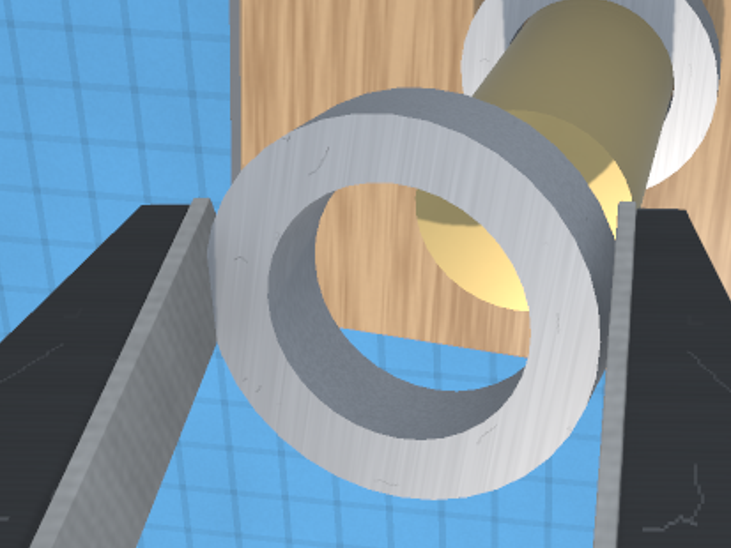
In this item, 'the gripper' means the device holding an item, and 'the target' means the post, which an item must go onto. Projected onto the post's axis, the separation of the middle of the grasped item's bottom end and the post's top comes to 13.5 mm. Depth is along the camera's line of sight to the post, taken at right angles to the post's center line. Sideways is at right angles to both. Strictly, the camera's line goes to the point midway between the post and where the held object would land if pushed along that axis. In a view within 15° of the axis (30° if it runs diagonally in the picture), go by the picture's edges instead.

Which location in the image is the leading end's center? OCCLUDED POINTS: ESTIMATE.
(434, 274)

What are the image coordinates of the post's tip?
(524, 214)

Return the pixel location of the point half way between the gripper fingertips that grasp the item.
(423, 241)

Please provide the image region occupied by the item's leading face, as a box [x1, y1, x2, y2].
[256, 88, 623, 446]

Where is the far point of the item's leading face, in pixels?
(360, 416)

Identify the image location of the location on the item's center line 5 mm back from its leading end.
(410, 300)

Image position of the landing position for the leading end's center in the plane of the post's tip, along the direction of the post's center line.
(475, 203)

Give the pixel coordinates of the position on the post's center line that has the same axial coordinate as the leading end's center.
(489, 285)

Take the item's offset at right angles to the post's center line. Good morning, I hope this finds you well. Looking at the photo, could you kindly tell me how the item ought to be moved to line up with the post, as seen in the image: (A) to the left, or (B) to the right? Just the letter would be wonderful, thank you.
B

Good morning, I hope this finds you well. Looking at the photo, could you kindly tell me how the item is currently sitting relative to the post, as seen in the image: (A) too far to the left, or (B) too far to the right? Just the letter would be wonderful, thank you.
A

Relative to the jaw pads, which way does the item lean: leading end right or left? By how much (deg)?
right, 10 degrees

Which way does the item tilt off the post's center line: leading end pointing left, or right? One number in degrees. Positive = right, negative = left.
7

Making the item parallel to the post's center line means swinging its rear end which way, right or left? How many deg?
right, 7 degrees
